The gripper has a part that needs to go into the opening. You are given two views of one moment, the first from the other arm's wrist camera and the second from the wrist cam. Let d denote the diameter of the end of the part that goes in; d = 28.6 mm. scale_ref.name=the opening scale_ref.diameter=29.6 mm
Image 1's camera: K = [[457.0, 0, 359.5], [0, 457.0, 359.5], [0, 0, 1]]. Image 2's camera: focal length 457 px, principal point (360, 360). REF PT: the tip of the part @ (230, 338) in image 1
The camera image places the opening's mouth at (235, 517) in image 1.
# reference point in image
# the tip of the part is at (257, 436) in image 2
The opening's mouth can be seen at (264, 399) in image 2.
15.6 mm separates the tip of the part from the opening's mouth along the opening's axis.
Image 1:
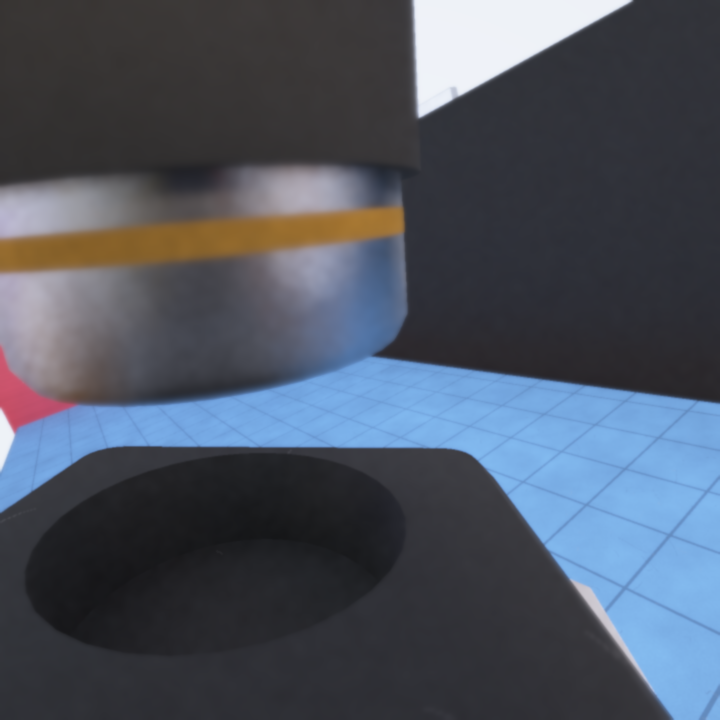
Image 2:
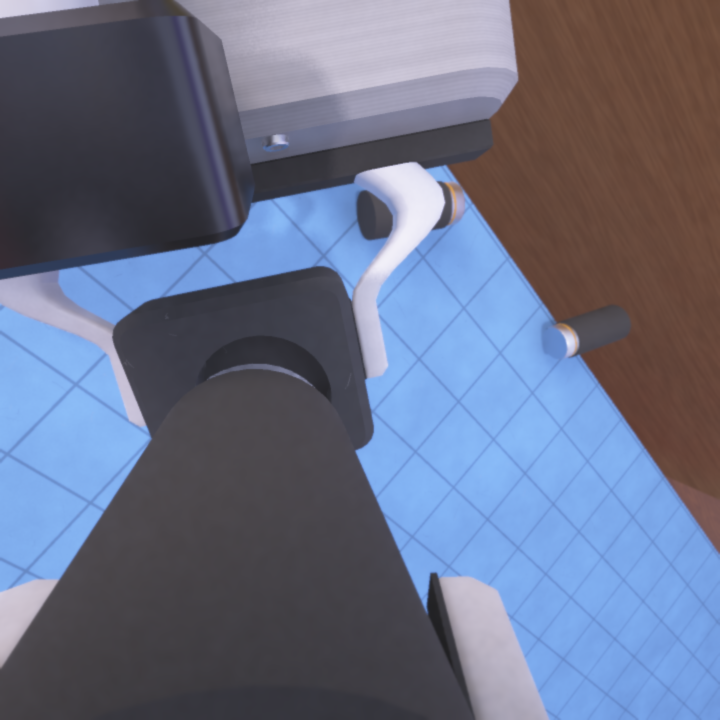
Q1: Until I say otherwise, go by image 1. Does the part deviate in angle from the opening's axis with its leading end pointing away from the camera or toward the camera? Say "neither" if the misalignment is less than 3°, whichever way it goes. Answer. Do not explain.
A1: Away
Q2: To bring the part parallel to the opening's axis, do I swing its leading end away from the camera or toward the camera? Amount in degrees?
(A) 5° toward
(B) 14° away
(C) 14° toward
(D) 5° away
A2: A
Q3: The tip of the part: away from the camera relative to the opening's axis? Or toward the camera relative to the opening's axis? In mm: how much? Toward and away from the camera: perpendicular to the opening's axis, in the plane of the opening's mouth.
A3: Away, 0.1 mm
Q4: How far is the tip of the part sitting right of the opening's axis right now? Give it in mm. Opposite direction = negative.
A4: 0.1
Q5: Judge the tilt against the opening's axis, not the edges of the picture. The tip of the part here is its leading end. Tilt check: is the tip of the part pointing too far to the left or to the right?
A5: right
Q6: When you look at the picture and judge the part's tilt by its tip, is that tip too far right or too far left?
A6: The tip is too far right.
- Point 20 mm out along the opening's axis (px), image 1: (227, 283)
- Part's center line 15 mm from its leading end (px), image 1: (195, 134)
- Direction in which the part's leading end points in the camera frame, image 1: [0.08, 0.95, 0.30]
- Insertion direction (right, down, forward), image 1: [-0.02, 0.98, 0.18]
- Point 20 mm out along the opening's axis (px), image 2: (255, 448)
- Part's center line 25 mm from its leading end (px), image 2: (252, 505)
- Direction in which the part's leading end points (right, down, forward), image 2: [-0.19, -0.21, 0.96]
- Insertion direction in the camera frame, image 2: [-0.11, -0.35, 0.93]
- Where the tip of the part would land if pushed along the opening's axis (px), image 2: (264, 400)
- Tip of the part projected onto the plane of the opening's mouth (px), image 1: (236, 516)
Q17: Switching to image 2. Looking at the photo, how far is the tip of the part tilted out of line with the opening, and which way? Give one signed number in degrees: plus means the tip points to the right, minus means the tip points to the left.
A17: -2°
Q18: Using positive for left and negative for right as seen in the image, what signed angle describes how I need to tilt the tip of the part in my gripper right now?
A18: -2°
